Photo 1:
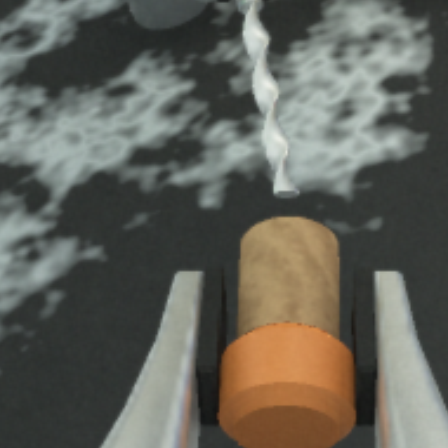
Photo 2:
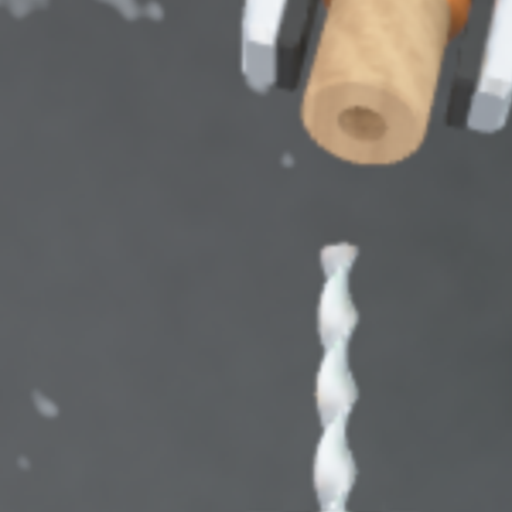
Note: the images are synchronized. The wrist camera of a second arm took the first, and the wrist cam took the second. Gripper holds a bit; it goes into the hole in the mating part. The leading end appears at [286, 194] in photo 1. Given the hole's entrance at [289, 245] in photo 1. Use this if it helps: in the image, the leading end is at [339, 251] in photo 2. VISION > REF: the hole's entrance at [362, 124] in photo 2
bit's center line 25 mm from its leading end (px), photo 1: [255, 32]
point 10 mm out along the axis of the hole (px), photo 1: [290, 177]
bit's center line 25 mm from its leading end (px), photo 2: [335, 477]
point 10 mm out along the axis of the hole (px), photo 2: [339, 210]
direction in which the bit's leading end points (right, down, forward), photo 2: [0.01, -0.79, 0.61]
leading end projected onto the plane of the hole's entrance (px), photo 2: [363, 156]
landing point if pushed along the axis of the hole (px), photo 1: [285, 267]
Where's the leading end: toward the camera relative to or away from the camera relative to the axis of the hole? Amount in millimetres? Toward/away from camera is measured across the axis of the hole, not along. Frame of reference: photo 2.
away, 4.1 mm
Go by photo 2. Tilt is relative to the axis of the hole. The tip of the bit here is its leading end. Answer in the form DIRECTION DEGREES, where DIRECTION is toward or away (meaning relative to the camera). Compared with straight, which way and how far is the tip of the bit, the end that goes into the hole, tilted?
away 7.8
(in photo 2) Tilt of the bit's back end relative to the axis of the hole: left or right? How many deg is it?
right, 9.3°
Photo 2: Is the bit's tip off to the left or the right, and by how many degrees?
The left, 9.3°
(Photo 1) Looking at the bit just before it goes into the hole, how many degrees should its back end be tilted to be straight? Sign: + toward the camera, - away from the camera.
-6.9°
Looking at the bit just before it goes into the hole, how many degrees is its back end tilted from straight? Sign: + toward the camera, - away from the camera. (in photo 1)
+6.9°
